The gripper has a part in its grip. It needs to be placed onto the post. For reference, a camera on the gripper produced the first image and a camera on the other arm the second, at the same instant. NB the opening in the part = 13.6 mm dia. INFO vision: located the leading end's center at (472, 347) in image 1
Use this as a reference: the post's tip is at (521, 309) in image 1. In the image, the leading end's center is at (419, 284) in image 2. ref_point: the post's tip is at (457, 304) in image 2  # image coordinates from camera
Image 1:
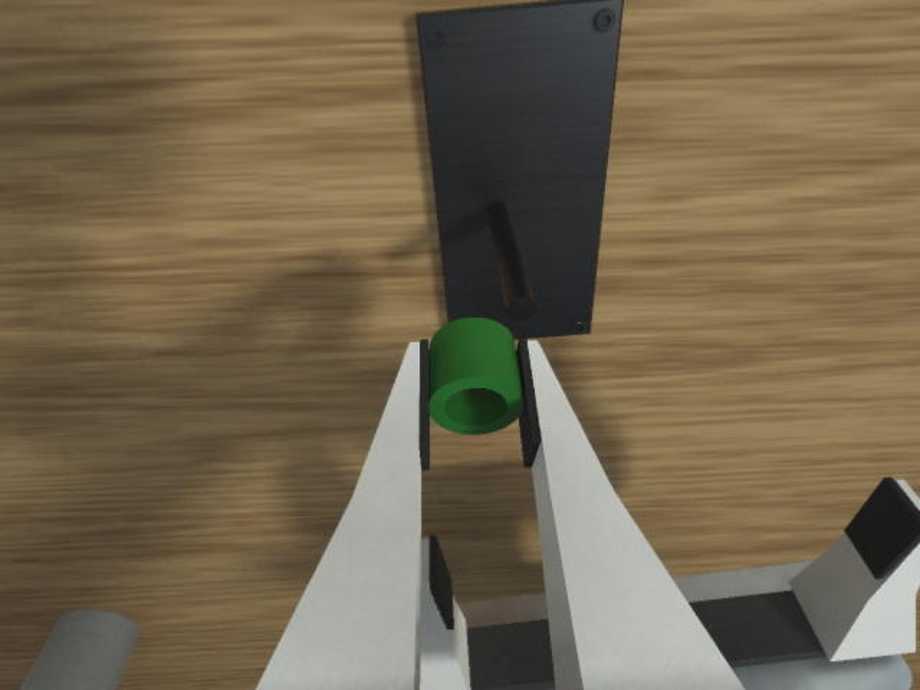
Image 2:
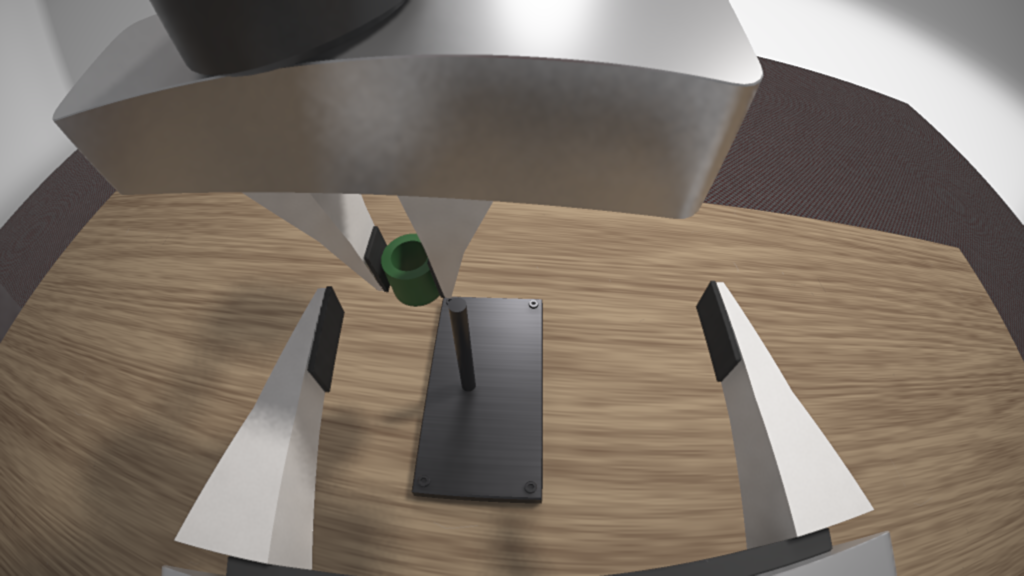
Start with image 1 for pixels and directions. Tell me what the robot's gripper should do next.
Swing the part's tail end 2 deg to the right and 9 deg toward the viewer, pivoting on its leading end. Shift the part 13.6 mm to the right. Then guide it straight on.

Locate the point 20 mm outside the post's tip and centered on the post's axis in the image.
(533, 358)

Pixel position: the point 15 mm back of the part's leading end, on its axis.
(475, 397)

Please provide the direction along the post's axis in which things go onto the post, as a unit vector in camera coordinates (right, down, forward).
[-0.04, -0.60, 0.80]

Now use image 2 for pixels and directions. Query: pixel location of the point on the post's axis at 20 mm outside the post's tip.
(452, 269)

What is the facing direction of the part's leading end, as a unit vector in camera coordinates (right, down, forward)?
[0.02, 0.55, 0.83]

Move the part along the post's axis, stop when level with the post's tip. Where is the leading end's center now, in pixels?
(423, 305)

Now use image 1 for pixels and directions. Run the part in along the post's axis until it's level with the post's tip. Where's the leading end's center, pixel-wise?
(469, 317)
